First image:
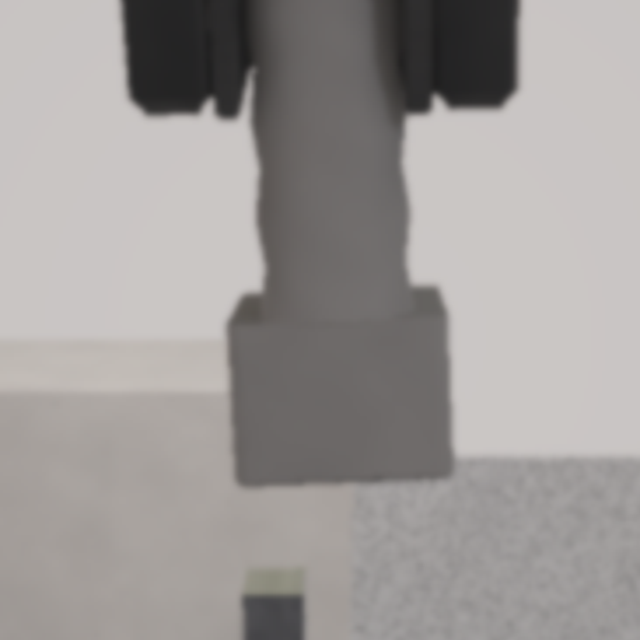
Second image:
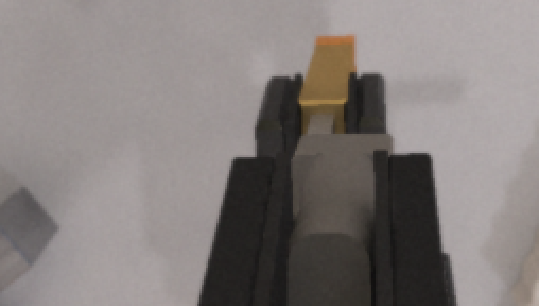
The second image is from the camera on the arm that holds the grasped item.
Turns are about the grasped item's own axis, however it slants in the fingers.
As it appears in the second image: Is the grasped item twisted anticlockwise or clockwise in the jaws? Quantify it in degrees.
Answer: 0°

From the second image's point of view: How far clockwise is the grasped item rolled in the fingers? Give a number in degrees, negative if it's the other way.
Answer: 0
